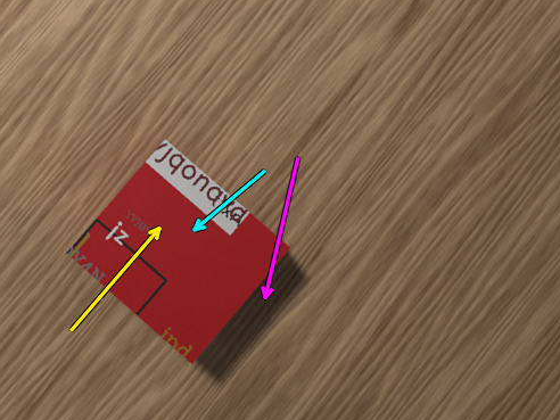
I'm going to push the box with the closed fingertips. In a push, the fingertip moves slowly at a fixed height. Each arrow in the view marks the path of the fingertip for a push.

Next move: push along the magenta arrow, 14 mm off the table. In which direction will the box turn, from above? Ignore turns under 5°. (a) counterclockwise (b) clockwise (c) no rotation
b
